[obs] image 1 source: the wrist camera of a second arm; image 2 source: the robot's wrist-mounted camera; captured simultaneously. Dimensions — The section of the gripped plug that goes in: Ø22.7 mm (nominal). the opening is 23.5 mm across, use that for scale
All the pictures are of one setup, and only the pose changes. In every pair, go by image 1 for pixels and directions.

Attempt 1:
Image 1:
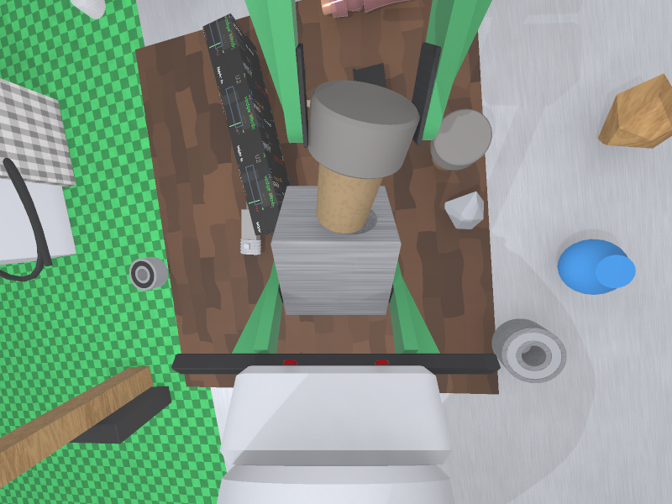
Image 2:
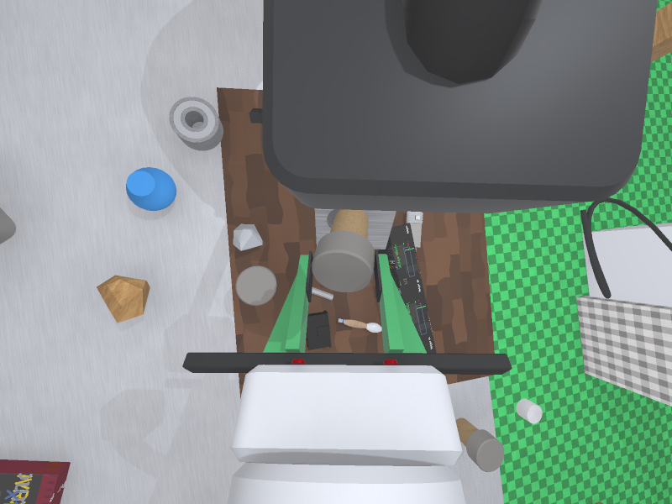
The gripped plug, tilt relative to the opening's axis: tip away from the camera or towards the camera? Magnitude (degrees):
Away, 7.2 degrees

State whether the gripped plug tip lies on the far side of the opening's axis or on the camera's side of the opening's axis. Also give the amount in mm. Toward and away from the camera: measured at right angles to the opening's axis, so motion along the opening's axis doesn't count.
Camera's side, 3.6 mm

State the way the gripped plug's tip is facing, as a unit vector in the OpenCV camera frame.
[-0.15, 0.64, 0.75]

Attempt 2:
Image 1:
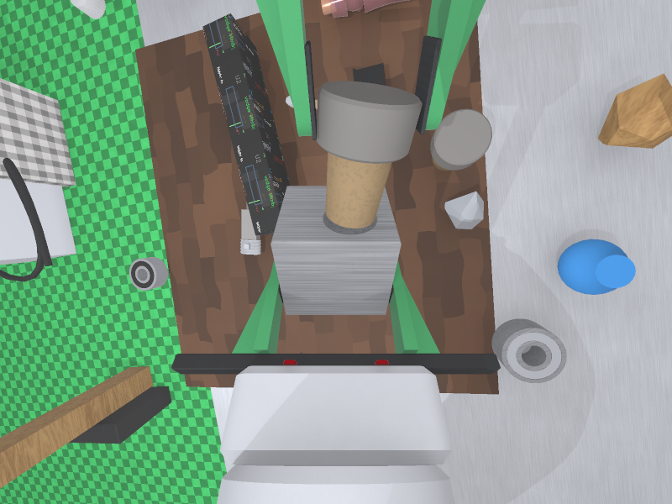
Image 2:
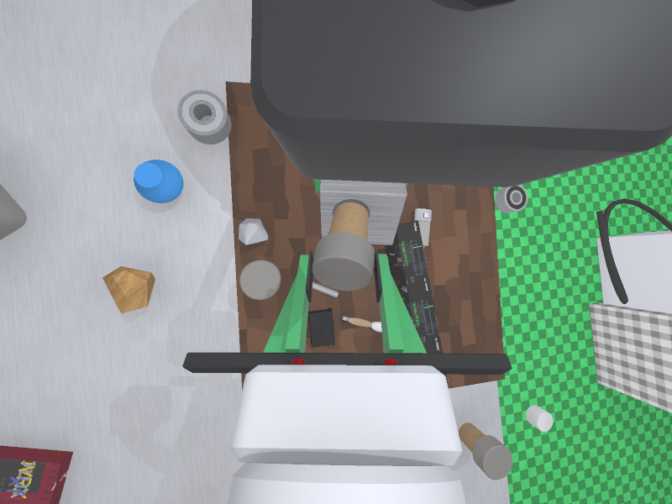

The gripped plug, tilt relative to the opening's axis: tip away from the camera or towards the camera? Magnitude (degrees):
Towards, 0.7 degrees

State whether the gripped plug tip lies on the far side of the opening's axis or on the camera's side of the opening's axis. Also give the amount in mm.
Camera's side, 2.1 mm

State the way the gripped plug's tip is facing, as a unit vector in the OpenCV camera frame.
[-0.10, 0.74, 0.66]

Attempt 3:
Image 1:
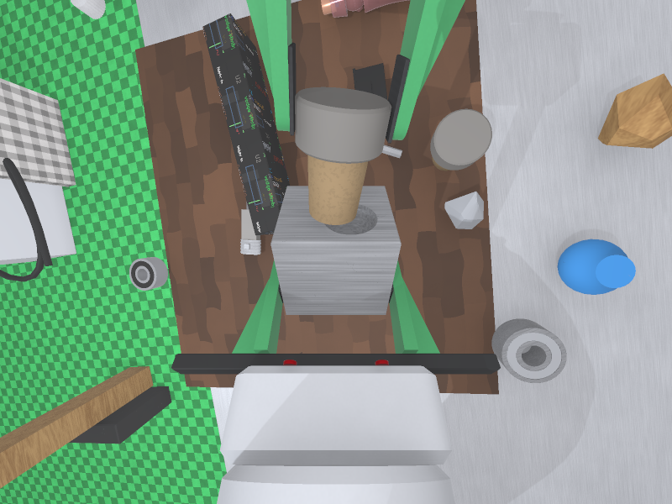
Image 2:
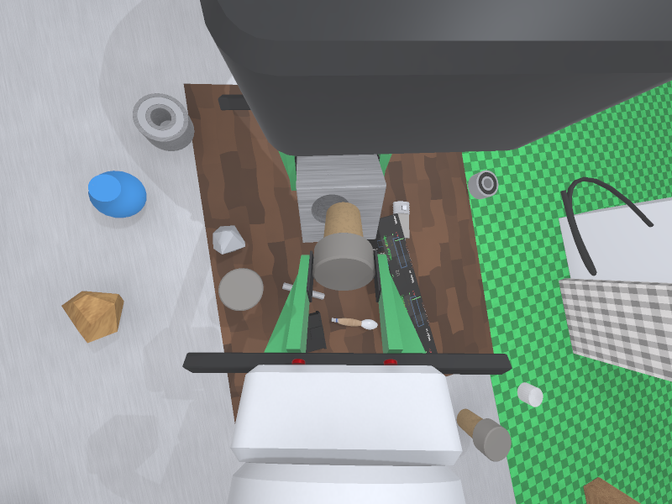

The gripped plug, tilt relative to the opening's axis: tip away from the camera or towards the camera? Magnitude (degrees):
Towards, 0.7 degrees

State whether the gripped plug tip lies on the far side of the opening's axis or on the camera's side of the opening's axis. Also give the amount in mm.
Far side, 3.4 mm

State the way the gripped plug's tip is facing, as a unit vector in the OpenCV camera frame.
[-0.09, 0.75, 0.66]

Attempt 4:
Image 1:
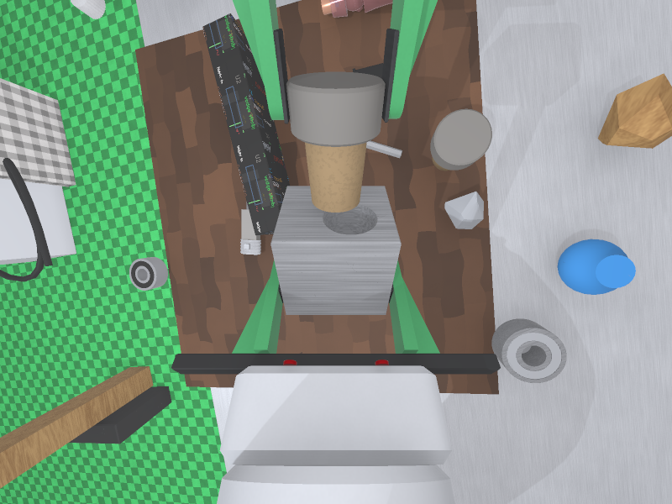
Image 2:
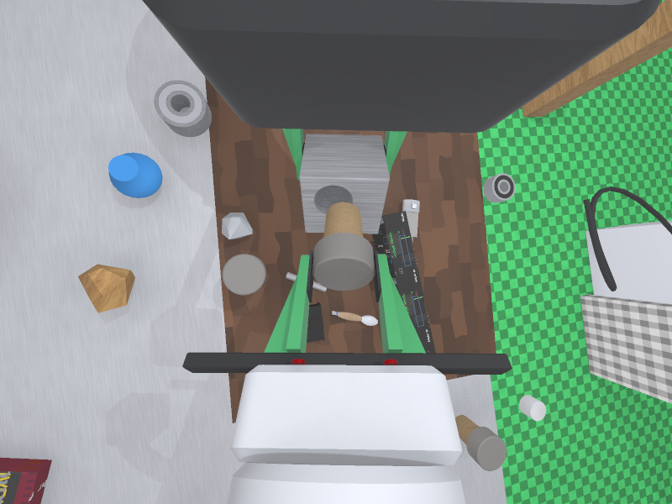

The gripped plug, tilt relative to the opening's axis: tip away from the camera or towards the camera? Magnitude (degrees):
0.0 degrees

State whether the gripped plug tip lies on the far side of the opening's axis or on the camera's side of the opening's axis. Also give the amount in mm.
Far side, 5.9 mm

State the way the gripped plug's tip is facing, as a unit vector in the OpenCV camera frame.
[0.00, 0.74, 0.67]
